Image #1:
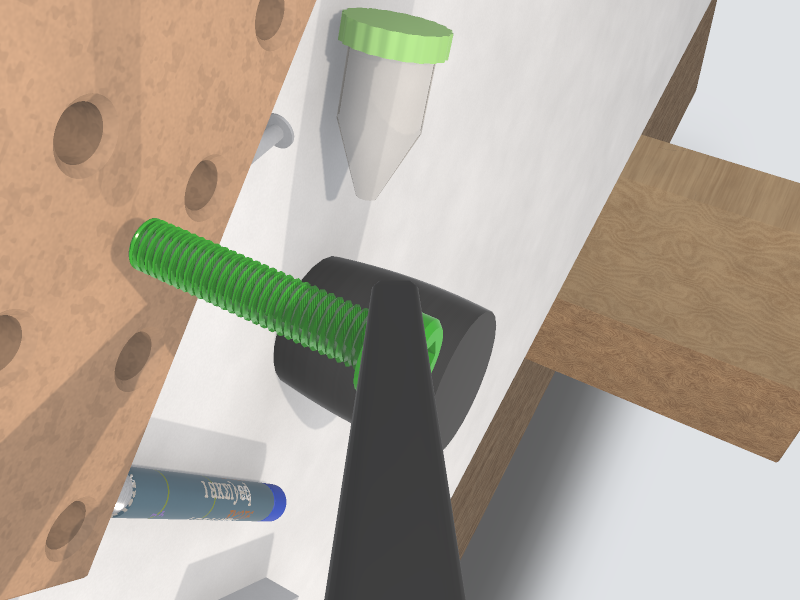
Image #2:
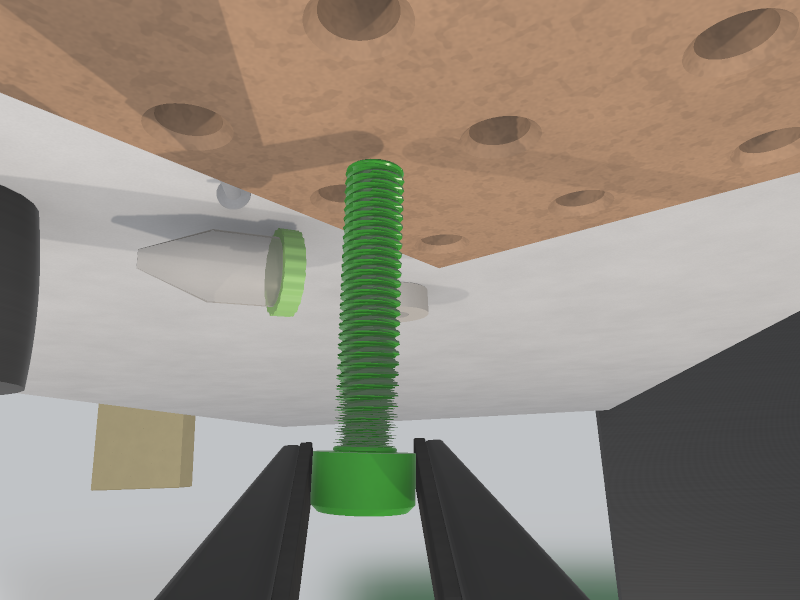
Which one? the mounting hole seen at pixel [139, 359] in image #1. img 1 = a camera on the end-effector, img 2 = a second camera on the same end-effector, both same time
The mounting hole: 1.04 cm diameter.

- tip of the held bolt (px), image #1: (146, 243)
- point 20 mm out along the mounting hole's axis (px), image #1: (221, 399)
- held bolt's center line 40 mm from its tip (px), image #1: (346, 332)
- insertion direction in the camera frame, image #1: [-0.87, -0.36, 0.34]
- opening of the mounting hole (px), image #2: (188, 128)
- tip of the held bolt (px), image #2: (375, 171)
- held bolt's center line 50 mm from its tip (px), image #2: (363, 482)
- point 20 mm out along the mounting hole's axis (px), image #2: (181, 246)
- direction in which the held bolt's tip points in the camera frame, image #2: [0.02, -0.97, 0.23]
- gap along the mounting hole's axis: 5 mm
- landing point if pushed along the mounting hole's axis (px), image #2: (374, 143)
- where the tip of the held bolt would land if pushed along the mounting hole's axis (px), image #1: (122, 233)
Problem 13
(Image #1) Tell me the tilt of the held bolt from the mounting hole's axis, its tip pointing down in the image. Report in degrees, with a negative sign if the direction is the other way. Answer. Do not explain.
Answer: 0
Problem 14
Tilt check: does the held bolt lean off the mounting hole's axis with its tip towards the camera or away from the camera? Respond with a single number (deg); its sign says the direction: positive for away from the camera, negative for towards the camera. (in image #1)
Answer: -4
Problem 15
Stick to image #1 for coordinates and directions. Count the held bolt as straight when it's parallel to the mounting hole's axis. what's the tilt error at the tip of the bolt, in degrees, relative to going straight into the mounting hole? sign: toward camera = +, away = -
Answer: +4°
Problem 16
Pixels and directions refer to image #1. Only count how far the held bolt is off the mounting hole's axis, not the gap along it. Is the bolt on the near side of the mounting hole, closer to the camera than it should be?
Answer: Yes
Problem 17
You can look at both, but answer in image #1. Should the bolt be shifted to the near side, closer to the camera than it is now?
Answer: No
